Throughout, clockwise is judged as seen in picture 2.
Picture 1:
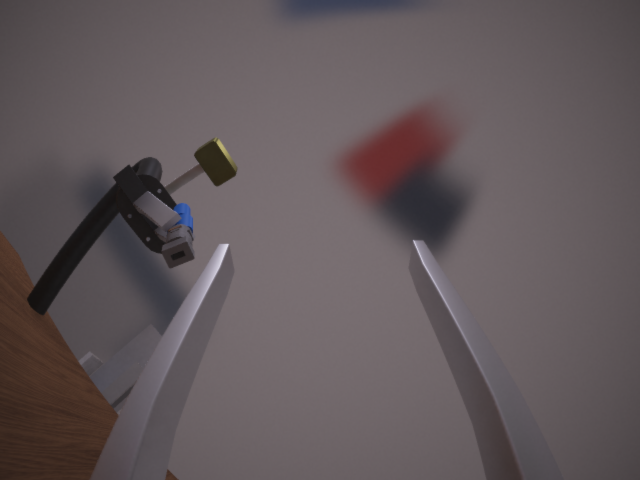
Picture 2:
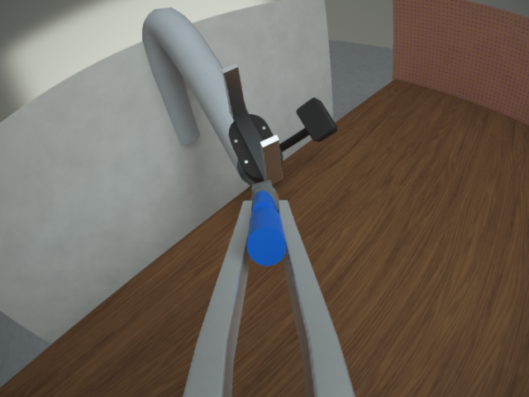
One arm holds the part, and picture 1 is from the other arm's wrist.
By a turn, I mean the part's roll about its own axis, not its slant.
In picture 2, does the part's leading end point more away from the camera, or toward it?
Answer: away

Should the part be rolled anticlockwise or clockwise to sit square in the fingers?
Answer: clockwise

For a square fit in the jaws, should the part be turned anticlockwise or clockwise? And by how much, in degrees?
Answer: clockwise, 14°
